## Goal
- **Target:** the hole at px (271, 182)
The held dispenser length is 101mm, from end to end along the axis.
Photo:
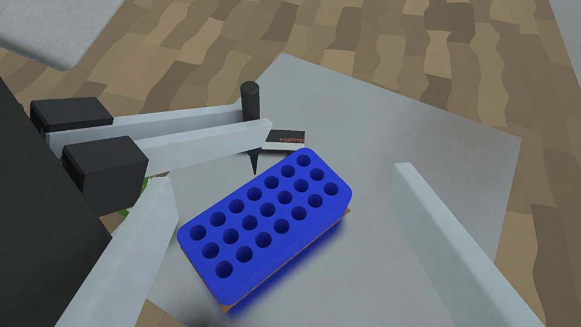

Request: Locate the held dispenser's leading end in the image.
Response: (255, 174)
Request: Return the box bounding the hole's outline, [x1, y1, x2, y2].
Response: [263, 175, 279, 189]
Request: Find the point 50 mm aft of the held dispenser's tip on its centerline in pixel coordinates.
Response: (252, 138)
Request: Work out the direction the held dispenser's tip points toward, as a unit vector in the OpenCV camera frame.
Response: [-0.06, 0.54, 0.84]
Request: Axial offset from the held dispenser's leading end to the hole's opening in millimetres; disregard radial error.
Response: 27.7 mm
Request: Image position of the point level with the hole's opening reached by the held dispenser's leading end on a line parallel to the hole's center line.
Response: (256, 189)
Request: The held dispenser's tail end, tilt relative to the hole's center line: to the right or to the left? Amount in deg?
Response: 0 degrees
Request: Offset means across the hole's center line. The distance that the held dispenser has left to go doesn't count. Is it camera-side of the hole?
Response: Yes.
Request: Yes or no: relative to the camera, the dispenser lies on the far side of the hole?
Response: No
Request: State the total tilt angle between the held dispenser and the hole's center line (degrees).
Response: 1 degree
